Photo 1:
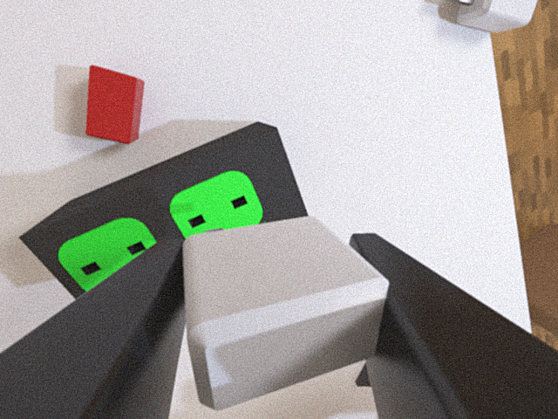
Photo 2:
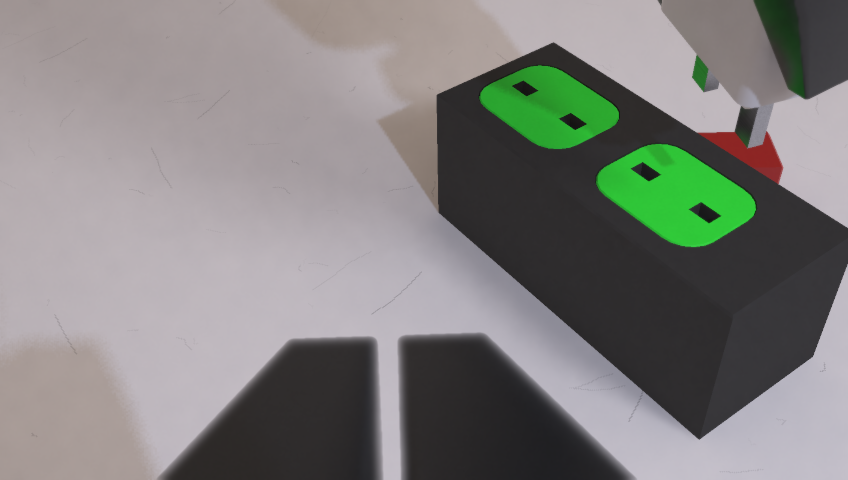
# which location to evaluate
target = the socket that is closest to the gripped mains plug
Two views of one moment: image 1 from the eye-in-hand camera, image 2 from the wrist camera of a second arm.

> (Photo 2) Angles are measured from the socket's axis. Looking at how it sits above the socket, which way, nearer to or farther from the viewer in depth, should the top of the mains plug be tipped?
Away from the viewer
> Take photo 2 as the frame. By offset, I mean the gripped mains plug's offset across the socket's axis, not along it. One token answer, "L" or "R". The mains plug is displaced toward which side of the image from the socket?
R
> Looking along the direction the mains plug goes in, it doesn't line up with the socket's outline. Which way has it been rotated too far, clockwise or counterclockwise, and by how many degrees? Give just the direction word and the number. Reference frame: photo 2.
clockwise 19
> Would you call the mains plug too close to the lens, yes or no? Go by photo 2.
Yes
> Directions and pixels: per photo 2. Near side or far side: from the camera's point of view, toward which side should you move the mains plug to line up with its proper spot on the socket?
Far side
